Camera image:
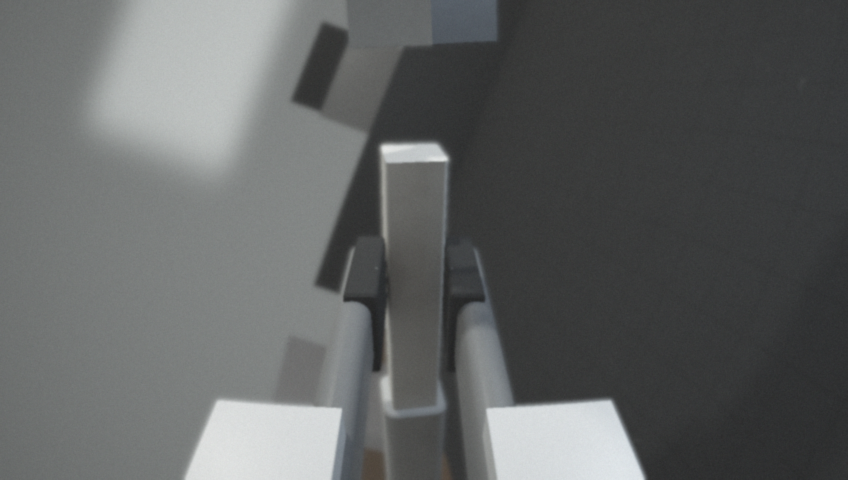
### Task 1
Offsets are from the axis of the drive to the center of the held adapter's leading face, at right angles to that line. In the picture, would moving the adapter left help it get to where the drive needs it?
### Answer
Yes
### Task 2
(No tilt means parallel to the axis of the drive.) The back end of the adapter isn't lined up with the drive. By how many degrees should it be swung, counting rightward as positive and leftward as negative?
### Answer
+3°
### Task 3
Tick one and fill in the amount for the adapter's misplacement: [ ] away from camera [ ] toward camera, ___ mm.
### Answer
Toward camera, 7.2 mm
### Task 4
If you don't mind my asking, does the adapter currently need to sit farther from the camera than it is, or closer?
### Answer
farther
